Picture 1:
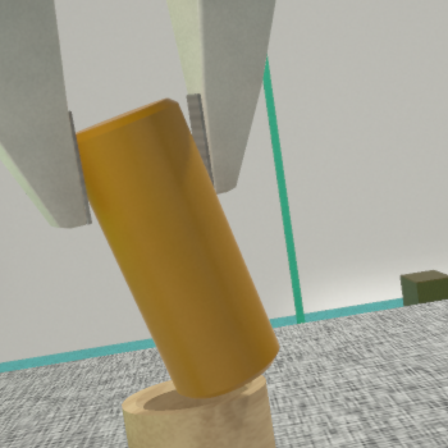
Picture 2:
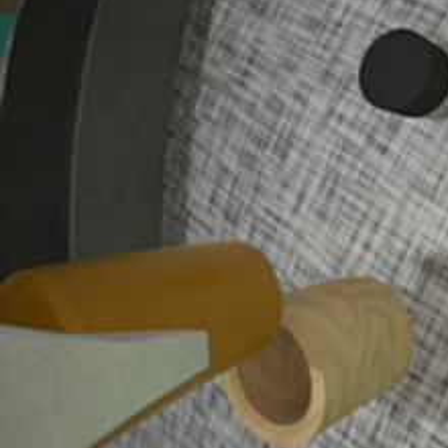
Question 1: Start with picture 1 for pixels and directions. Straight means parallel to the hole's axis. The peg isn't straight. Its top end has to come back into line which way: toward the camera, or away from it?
away

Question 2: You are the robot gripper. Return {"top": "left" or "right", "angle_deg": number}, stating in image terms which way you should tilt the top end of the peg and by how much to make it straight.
{"top": "right", "angle_deg": 14.3}

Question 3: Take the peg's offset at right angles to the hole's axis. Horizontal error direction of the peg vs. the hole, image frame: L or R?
R

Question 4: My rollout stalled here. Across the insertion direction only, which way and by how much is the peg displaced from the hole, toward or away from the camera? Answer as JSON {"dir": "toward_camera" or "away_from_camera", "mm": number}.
{"dir": "toward_camera", "mm": 21.4}
